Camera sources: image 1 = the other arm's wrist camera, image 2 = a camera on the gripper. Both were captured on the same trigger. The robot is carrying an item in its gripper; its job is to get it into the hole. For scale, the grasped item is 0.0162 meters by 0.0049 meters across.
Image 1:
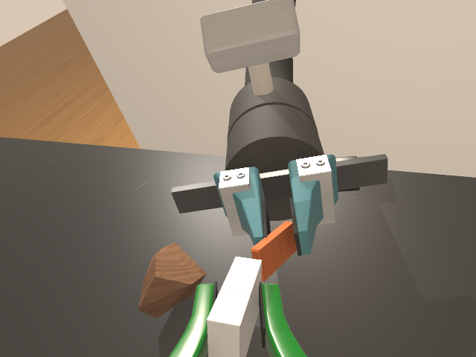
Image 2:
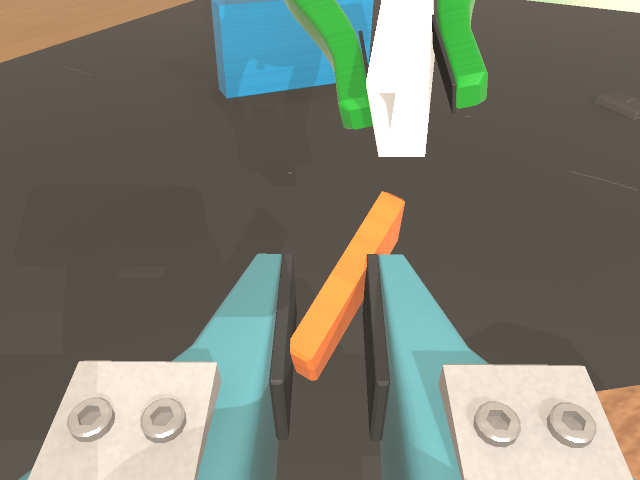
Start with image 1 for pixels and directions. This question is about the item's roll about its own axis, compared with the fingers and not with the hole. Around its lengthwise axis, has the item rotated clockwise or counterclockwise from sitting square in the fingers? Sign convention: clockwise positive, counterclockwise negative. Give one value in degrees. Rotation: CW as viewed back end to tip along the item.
-2
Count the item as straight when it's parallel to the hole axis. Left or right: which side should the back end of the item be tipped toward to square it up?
Left
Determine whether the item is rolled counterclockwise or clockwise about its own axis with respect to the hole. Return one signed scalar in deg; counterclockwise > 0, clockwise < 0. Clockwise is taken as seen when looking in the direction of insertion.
-11
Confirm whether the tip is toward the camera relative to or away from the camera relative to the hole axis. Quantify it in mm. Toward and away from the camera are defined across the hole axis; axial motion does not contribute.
5.9 mm away
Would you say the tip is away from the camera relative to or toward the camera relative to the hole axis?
away
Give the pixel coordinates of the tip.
[256, 265]
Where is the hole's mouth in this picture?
[248, 280]
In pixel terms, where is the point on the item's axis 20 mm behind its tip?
[277, 247]
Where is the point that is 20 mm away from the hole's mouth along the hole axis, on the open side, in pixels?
[258, 254]
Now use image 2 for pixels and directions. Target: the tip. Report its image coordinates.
[392, 214]
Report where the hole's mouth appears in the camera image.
[397, 123]
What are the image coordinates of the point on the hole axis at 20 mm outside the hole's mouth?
[386, 199]
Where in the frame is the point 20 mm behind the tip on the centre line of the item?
[344, 295]
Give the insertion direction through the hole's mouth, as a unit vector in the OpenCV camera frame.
[0.18, -0.84, 0.51]
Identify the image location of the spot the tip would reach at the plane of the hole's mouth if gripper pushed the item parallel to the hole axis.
[401, 143]
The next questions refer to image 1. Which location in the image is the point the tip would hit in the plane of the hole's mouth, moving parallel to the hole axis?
[247, 292]
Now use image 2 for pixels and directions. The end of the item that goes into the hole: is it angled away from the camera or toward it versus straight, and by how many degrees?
Toward the camera, 5°
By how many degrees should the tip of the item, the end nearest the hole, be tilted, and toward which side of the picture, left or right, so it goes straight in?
20° to the left
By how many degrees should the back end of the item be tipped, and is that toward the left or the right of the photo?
20°, toward the right.
